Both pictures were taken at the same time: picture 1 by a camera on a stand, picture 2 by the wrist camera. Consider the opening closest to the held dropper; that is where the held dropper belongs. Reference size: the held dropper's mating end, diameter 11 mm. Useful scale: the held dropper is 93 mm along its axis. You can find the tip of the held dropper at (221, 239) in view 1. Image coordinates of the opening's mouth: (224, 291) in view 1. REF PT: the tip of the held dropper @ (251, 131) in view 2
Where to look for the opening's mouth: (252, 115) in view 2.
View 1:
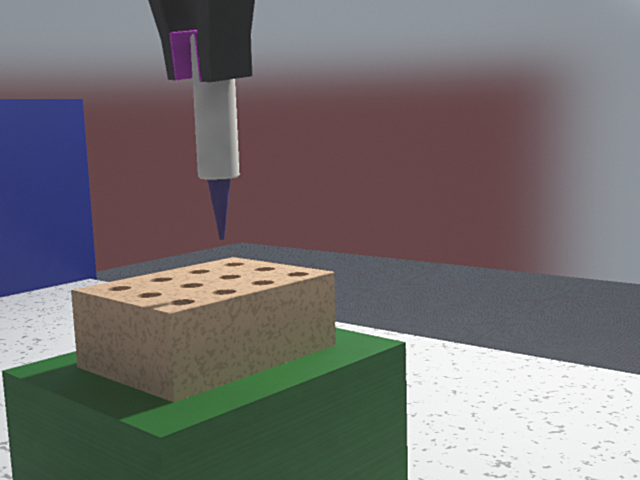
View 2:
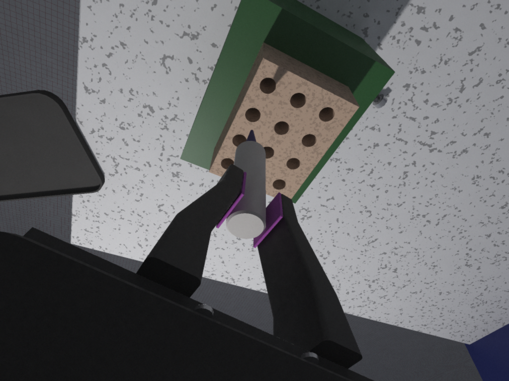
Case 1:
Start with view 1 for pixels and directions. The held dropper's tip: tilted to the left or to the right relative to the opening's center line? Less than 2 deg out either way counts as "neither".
neither
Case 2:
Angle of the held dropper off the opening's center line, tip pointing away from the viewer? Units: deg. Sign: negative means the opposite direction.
0.2
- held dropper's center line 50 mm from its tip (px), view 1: (216, 131)
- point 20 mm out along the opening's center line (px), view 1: (222, 250)
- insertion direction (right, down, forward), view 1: [0.03, 0.99, 0.15]
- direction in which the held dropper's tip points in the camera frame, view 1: [0.03, 0.99, 0.16]
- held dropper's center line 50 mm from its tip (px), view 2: (249, 173)
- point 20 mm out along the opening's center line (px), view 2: (252, 127)
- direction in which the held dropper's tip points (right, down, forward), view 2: [0.03, -0.63, 0.77]
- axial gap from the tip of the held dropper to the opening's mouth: 24.8 mm
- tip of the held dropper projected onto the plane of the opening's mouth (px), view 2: (252, 115)
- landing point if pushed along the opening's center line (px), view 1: (224, 291)
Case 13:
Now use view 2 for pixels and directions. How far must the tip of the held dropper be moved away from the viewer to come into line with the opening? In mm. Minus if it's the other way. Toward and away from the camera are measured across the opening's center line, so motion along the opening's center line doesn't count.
-0.3
